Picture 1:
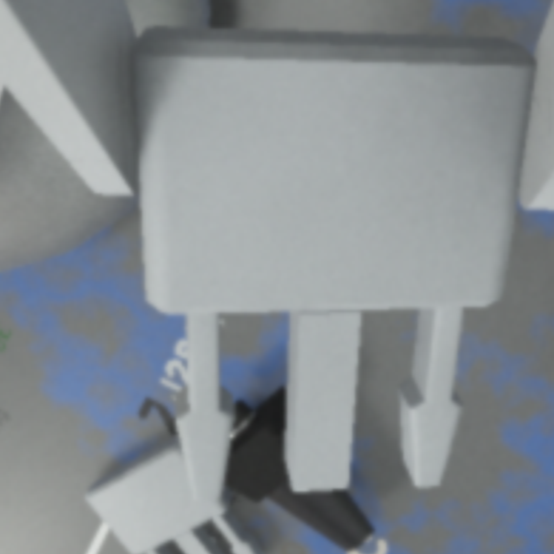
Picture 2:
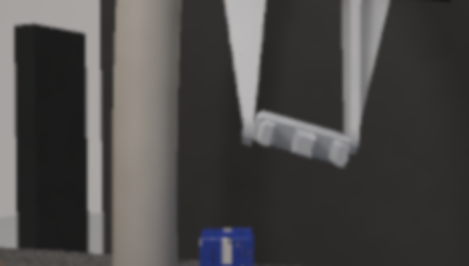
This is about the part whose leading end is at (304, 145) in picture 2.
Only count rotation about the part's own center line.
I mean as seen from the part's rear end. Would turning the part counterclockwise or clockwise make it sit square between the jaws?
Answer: Clockwise
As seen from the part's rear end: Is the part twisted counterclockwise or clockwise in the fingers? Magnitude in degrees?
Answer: Counterclockwise, 11°
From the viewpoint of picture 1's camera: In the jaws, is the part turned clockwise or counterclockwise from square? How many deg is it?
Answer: Counterclockwise, 11°
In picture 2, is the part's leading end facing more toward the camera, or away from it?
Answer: Toward
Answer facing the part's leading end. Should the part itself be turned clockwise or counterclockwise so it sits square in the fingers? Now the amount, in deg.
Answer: Counterclockwise, 11°
